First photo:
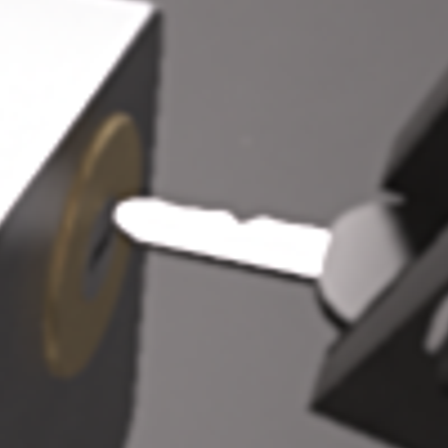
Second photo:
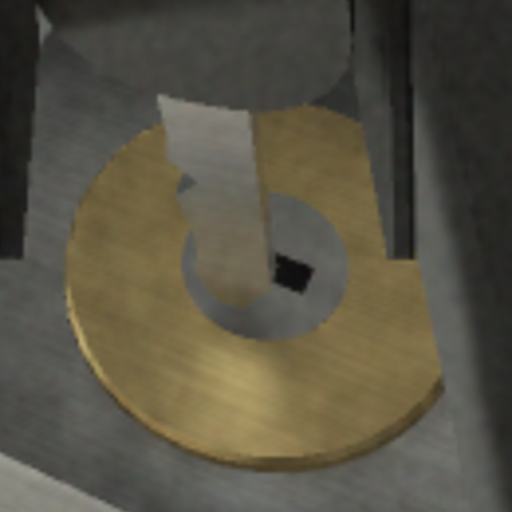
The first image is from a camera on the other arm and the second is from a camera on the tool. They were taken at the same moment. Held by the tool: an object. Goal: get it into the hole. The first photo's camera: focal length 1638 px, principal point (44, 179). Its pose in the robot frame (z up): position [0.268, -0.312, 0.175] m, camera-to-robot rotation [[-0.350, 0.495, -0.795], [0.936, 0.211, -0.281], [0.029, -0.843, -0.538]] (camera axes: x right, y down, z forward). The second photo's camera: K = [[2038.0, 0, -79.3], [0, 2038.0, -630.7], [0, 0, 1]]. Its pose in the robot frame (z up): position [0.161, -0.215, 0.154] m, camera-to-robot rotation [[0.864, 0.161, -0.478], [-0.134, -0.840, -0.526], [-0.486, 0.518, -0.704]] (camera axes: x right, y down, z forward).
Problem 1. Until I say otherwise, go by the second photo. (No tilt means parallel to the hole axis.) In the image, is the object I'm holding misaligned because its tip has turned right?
Yes
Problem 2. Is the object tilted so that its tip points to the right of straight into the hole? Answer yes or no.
yes
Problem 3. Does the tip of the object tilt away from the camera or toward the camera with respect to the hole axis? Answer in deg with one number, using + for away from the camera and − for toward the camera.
-1.0
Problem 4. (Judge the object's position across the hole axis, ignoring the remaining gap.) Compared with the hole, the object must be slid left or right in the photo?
Right
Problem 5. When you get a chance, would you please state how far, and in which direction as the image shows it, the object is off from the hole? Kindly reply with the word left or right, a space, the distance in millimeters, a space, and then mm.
left 2.5 mm
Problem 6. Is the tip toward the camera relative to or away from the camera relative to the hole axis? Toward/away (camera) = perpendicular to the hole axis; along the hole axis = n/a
Toward
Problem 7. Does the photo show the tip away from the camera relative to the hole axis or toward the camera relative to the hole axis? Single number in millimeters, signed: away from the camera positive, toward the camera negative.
-3.6
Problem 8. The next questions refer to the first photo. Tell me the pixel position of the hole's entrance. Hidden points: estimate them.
(100, 248)
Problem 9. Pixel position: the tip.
(119, 217)
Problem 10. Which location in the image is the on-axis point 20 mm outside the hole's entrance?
(270, 288)
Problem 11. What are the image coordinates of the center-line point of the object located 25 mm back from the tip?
(339, 263)
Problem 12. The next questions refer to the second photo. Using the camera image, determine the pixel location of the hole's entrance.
(264, 264)
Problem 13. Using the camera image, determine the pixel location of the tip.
(233, 293)
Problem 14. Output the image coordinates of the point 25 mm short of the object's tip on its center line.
(201, 67)
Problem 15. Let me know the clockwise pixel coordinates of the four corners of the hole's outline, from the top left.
(226, 233), (315, 268), (303, 295), (214, 260)
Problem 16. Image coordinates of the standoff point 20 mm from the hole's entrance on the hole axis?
(251, 92)
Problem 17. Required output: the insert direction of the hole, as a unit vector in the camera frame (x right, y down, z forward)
[0.13, 0.84, 0.53]
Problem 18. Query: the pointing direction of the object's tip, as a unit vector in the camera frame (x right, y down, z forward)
[0.17, 0.85, 0.51]
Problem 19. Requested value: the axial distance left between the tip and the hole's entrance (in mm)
1.9 mm
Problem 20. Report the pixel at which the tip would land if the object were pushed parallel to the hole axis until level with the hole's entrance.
(234, 308)
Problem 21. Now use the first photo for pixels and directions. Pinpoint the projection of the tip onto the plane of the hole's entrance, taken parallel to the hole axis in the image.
(104, 213)
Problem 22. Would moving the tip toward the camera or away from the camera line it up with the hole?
Away
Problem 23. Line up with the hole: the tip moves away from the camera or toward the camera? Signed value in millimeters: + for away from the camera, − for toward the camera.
1.9
